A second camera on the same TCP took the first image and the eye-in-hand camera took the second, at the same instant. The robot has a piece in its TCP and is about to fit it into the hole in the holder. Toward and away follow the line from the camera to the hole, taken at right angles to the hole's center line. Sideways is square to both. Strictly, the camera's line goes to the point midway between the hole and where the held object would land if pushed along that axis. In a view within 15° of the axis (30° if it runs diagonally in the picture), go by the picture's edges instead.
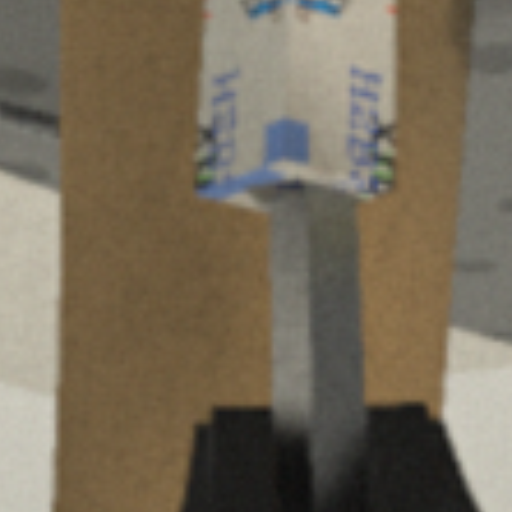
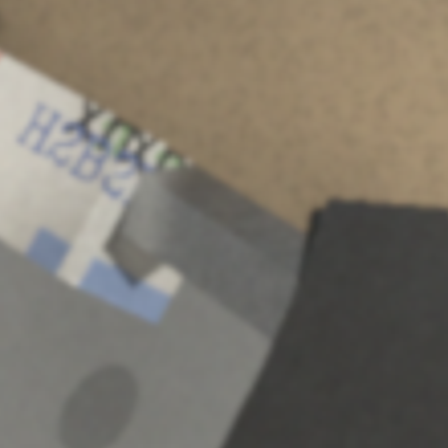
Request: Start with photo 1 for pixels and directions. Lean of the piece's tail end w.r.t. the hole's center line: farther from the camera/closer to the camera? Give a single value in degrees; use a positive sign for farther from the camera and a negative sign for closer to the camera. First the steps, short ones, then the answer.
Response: If it were straight, the piece would be seen about 73° from end-on
It's seen about 65° from end-on
Its tail end leans 73 - 65 = 8° closer to the camera, so its tip points farther from the camera
Final answer: -8
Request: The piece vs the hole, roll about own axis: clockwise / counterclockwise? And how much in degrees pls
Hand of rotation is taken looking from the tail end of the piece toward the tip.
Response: Counterclockwise, 16°
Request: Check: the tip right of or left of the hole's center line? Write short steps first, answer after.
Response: Tip at (316, 204), hole at (293, 194)
Gap along the axis ≈ 0.8 mm
Pushed straight in, it lands at (316, 197)
Its miss has a component of 23.1 px right
Scale that way ≈ 8.65 px/mm
Offset = 23.1 / 8.65 = 2.7 mm
Final answer: Right
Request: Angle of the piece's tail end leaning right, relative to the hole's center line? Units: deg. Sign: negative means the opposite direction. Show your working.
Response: Tip at (316, 204)
30 mm back along its center line: (322, 448)
If it were straight, that would be at (308, 455)
The difference has a component of 13.5 px right
At about 9.3 px/mm, that's 13.5 / 9.3 = 1.5 mm
Its tail end leans asin(1.5 / 30) = 3° that way, so its tip points left
Final answer: +3
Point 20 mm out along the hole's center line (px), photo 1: (287, 360)
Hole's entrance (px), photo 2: (150, 231)
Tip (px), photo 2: (164, 208)
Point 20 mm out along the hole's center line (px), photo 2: (293, 314)
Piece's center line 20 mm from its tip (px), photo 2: (286, 290)
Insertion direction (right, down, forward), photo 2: [-0.76, -0.29, 0.59]
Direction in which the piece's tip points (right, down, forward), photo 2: [-0.66, -0.26, 0.70]
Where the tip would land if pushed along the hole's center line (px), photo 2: (158, 204)
